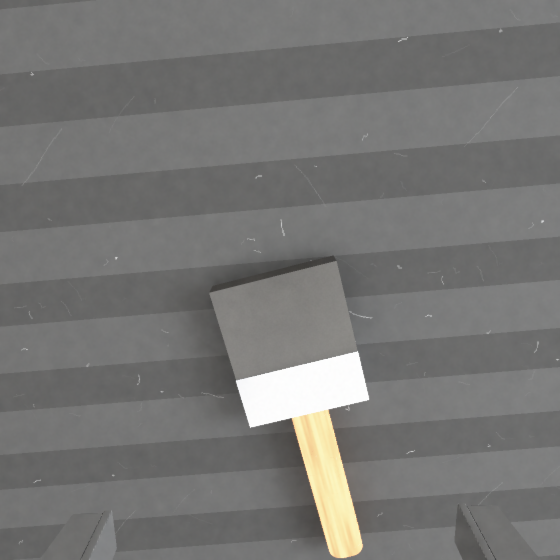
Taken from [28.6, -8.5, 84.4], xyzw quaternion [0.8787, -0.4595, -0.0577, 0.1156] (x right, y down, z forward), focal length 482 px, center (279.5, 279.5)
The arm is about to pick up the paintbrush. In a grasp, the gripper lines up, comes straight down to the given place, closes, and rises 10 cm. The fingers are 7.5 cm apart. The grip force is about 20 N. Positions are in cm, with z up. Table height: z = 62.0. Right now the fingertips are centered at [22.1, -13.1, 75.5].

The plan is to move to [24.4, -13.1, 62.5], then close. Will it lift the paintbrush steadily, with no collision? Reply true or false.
false

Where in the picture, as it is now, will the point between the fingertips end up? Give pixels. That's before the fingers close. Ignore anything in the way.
[307, 285]
